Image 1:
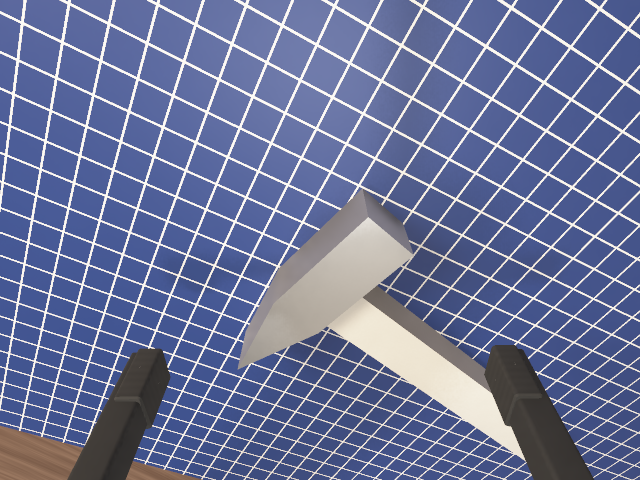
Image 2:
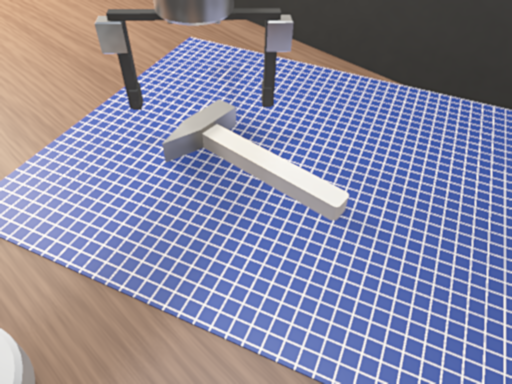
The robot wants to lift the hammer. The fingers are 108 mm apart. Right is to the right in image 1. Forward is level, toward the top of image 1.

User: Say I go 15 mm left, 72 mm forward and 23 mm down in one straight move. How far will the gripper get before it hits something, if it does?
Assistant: All the way
